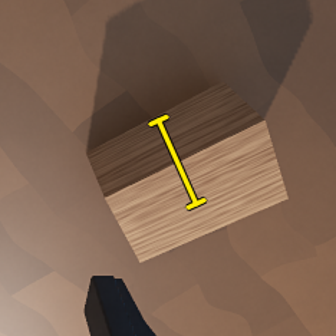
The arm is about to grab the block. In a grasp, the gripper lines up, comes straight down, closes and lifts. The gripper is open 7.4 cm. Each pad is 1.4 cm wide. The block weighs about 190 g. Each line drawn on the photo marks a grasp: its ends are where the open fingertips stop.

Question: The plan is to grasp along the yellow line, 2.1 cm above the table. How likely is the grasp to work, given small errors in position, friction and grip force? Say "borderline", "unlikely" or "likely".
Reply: likely
